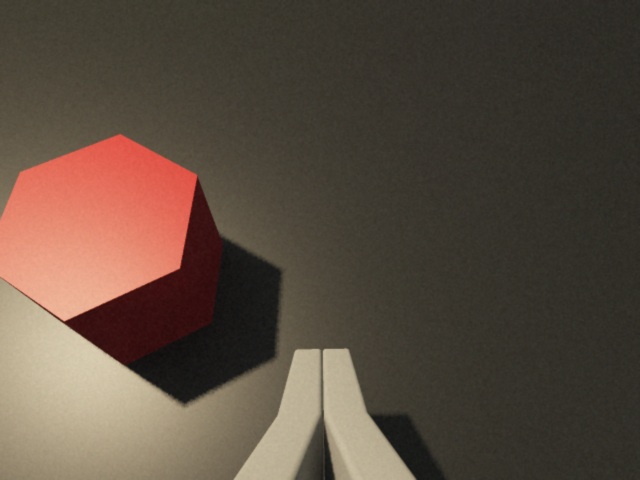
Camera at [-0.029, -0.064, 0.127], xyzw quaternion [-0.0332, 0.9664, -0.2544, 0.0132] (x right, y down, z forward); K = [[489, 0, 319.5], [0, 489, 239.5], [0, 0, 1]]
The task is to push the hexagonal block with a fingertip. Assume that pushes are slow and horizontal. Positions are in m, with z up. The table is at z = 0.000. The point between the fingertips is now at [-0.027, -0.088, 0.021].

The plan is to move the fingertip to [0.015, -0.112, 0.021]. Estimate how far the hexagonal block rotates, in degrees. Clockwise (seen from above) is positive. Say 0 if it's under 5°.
0

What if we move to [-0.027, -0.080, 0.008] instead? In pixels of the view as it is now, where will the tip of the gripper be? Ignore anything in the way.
[320, 433]

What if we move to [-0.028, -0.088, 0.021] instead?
[329, 383]

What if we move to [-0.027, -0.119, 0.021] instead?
[331, 255]
